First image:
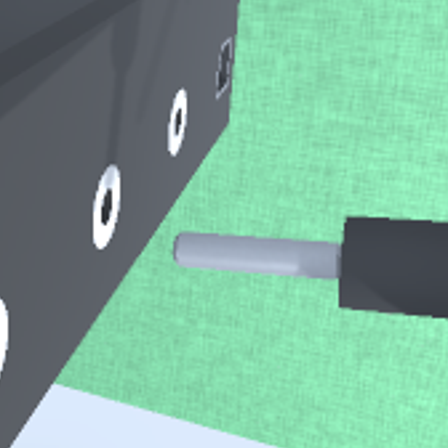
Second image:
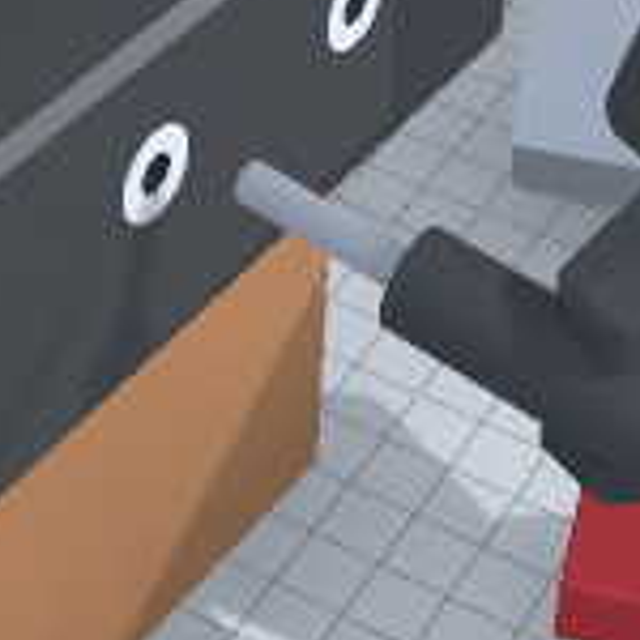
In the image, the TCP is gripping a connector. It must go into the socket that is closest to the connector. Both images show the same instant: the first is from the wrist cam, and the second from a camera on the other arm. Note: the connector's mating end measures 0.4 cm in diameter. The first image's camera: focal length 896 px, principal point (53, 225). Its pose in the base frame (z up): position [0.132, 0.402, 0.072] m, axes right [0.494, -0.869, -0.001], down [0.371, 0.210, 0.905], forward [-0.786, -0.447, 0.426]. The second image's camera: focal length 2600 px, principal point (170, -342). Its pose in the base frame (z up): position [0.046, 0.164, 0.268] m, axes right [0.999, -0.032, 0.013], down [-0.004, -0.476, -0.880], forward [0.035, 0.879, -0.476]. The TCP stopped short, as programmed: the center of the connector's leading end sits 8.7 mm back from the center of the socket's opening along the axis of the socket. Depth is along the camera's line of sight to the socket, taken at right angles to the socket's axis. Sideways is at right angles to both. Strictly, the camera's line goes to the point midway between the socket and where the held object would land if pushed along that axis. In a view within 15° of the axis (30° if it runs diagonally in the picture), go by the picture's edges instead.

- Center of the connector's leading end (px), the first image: (175, 248)
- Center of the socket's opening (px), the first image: (106, 207)
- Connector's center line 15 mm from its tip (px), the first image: (313, 259)
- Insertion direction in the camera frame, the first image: [-0.93, -0.16, 0.33]
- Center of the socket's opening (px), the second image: (155, 173)
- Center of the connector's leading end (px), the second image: (243, 177)
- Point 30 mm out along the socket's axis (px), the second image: (435, 314)
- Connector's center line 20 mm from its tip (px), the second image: (430, 288)
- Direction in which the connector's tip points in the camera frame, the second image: [-0.79, -0.38, 0.48]
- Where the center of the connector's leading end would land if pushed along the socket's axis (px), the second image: (165, 139)
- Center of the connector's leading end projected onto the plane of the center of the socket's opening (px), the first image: (102, 236)

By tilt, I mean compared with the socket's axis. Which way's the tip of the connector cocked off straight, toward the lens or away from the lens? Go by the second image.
Toward

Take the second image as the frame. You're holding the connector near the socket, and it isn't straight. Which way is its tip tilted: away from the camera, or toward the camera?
toward

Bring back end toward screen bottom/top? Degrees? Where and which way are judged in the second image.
Toward screen top, 4°

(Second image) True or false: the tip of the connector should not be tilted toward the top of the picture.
True

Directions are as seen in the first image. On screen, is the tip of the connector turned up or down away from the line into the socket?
down
